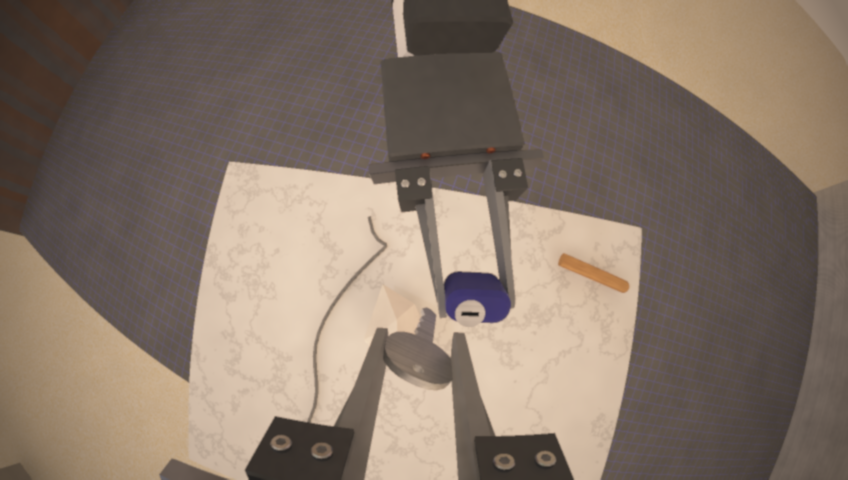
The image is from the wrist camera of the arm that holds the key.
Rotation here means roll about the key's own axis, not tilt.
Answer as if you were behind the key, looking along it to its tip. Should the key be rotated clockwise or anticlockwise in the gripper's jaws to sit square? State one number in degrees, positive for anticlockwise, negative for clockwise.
23
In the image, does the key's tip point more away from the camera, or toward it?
Away
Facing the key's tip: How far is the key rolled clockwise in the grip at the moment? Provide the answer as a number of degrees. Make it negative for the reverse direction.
-23
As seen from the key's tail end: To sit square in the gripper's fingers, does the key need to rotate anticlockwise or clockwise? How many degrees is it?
Anticlockwise, 23°
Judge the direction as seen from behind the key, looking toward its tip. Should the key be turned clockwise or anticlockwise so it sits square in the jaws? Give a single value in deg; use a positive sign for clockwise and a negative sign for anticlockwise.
-23
